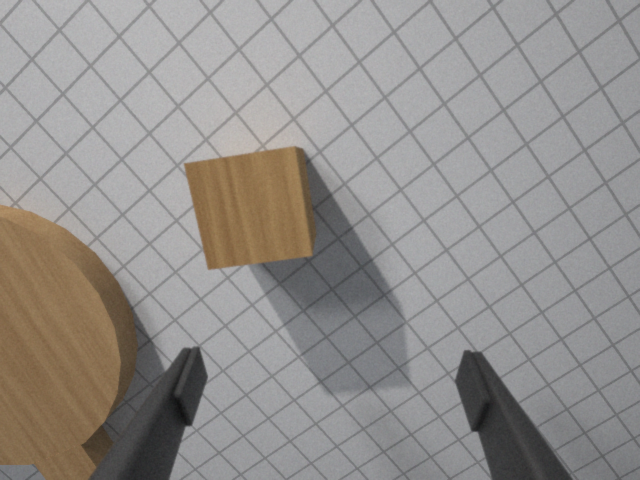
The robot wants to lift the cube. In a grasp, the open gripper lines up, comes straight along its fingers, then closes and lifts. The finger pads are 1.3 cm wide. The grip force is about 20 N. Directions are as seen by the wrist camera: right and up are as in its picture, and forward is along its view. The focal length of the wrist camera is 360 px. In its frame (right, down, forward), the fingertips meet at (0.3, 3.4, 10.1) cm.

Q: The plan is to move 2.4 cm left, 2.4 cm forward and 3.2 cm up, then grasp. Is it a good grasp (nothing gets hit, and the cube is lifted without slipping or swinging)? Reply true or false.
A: true
